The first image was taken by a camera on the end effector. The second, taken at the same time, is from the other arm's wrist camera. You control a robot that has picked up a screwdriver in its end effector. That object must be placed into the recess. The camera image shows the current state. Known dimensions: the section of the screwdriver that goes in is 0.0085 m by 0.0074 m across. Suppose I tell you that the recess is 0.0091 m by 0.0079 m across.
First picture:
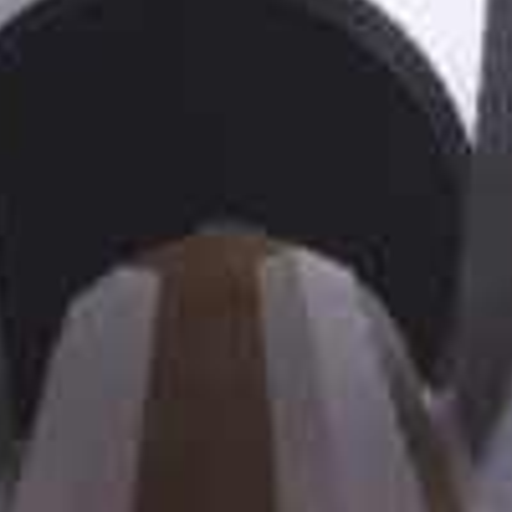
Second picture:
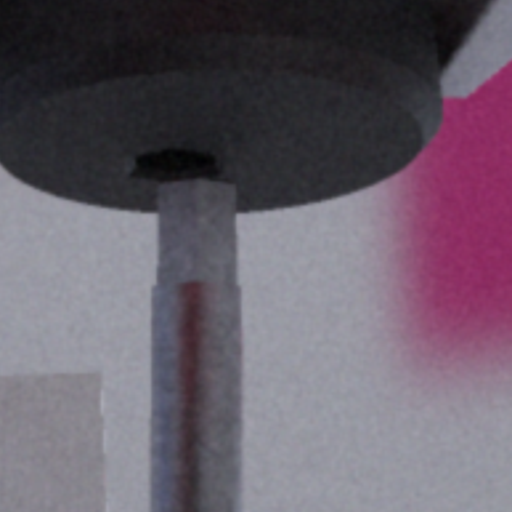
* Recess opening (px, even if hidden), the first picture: [229, 292]
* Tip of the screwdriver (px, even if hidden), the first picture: [226, 270]
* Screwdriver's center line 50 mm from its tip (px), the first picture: [232, 492]
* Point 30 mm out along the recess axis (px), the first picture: [193, 398]
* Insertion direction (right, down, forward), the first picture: [0.08, -0.35, 0.94]
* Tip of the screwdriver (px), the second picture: [196, 183]
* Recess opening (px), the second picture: [174, 166]
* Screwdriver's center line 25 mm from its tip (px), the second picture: [196, 447]
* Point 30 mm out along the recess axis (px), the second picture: [179, 482]
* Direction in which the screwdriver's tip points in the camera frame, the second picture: [0.00, -0.96, 0.28]
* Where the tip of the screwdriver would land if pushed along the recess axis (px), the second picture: [196, 166]
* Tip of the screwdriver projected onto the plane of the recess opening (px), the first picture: [228, 266]
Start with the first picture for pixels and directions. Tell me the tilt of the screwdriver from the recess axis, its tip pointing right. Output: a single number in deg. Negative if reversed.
-5
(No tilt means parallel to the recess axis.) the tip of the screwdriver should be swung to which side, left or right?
right
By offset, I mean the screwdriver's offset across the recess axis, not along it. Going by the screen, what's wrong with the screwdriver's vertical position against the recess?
It's high
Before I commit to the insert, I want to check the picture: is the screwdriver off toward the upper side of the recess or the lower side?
It's off toward the upper side in the picture.
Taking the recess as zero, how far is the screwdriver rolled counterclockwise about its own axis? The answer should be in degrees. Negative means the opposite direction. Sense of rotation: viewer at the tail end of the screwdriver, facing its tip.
-2
